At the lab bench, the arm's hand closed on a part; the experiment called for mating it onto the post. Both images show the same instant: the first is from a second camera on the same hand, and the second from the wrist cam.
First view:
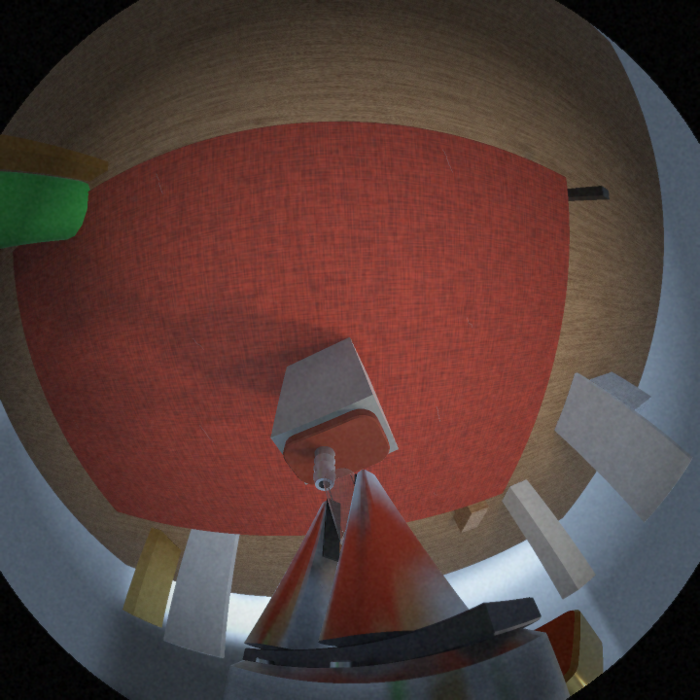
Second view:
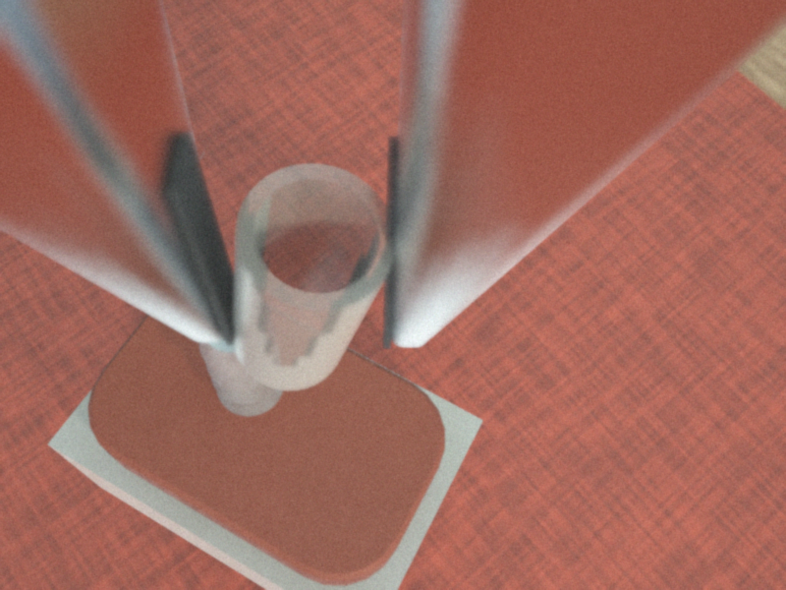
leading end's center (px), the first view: (339, 480)
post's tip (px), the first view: (324, 484)
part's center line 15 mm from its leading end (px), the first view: (348, 504)
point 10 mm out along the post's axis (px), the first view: (324, 500)
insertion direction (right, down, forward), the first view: [-0.07, -0.27, 0.96]
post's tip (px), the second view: (233, 323)
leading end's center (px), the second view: (289, 336)
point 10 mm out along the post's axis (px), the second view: (223, 288)
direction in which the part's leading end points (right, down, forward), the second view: [-0.20, 0.33, 0.92]
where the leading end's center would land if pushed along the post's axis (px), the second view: (290, 343)
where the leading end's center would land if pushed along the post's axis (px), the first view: (339, 477)

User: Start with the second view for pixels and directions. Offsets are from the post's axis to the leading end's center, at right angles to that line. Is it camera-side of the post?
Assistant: Yes.

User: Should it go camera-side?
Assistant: No.

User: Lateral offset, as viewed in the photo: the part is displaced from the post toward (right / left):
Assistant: Right

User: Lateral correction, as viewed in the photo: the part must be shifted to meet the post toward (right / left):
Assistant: Left

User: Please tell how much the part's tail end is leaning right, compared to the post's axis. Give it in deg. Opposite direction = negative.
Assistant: +5.6

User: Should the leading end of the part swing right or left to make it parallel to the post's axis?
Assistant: right

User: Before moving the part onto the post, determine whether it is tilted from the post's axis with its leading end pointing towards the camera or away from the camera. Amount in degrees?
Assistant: away, 9.2°

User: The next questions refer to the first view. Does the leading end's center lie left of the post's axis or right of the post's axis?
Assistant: right

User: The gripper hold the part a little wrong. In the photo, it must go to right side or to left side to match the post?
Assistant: Left side
